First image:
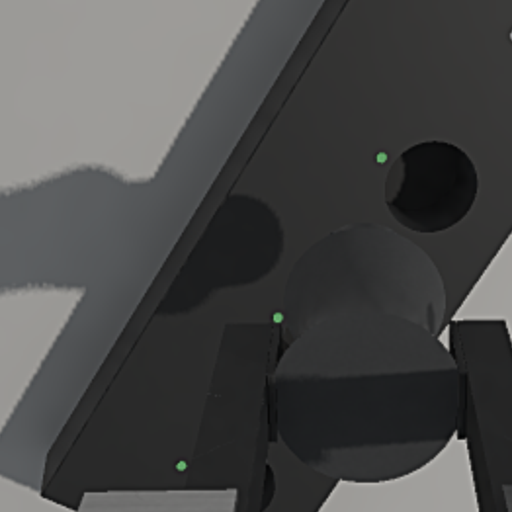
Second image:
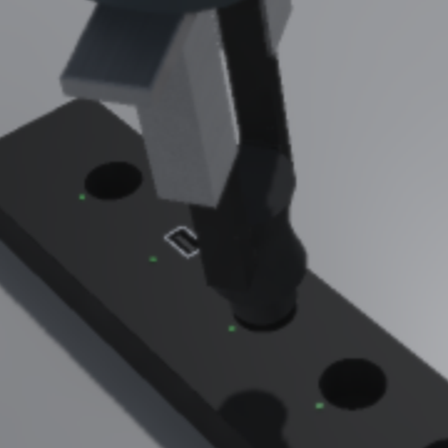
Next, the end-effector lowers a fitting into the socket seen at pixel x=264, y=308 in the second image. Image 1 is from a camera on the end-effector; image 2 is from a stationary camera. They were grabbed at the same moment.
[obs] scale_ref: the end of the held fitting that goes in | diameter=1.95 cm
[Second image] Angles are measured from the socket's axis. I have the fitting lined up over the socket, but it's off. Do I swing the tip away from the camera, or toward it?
Toward the camera.
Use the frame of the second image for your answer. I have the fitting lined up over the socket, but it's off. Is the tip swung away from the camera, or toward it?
Away from the camera.
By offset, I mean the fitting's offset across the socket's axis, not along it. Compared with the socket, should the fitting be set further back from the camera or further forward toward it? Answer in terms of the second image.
Further back
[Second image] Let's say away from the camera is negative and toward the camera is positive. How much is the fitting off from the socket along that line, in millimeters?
+20.1 mm
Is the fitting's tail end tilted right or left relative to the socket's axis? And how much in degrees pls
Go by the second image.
Left, 3°
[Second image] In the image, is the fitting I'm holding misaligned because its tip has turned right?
Yes
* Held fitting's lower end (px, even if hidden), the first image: [363, 269]
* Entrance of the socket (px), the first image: [431, 187]
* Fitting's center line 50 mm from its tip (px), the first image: [366, 397]
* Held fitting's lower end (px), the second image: [263, 297]
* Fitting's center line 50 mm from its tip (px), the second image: [242, 186]
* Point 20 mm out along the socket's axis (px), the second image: [260, 261]
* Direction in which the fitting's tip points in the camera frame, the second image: [0.10, 0.67, 0.74]
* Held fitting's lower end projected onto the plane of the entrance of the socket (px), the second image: [269, 358]
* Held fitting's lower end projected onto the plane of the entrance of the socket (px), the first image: [342, 226]
